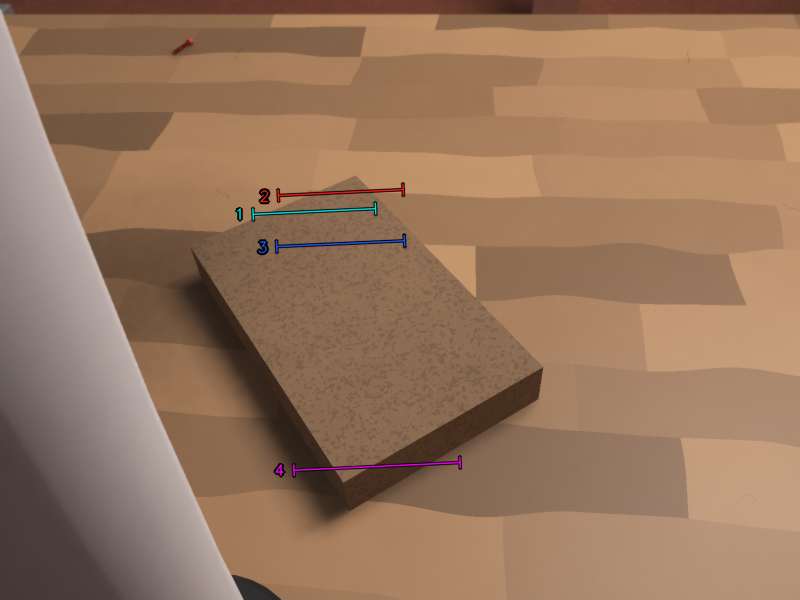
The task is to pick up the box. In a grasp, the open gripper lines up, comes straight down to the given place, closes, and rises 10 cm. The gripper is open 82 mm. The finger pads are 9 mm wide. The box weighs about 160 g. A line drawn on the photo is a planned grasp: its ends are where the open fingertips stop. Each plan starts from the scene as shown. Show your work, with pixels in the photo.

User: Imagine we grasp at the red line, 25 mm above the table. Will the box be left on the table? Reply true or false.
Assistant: Open fingertips: (278, 195) and (403, 189)
Way in: clear.
The fingers overlap it by 4 mm from their tips.
They meet a corner or a slope.
That's too steep for friction to hold.
Answer: true

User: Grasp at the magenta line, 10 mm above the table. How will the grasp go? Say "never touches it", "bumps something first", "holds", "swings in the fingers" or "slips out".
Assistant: Open fingertips: (293, 470) and (460, 462)
Way in: clear.
The fingers overlap it by 18 mm from their tips.
They meet a corner or a slope.
That's too steep for friction to hold.
Answer: slips out
